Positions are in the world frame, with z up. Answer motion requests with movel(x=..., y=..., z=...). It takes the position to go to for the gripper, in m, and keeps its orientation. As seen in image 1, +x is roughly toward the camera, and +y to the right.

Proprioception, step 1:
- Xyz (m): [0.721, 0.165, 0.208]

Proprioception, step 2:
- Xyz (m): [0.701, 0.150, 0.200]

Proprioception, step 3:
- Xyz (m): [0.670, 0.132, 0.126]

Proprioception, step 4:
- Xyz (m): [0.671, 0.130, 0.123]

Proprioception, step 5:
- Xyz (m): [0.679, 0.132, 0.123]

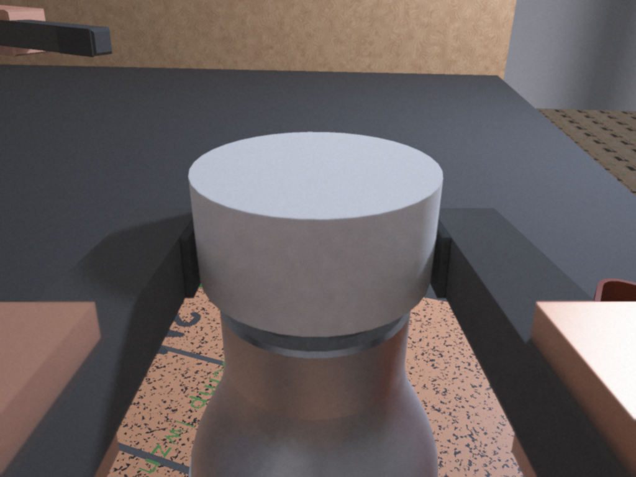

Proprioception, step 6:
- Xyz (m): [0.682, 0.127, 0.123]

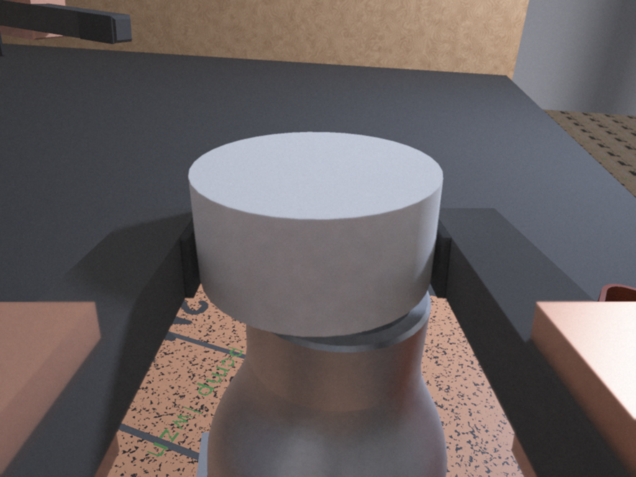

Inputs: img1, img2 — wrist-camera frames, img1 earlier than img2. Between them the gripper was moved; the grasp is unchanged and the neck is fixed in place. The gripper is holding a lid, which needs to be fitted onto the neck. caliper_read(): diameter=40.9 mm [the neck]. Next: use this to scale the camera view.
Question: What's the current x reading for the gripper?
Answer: 0.682

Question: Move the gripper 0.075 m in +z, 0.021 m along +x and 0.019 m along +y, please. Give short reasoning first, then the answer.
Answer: Now at [0.682, 0.127, 0.123]
Move by [0.021, 0.019, 0.075]
x: 0.682 + 0.021 = 0.703
y: 0.127 + 0.019 = 0.146
z: 0.123 + 0.075 = 0.198
Answer: movel(x=0.703, y=0.146, z=0.198)
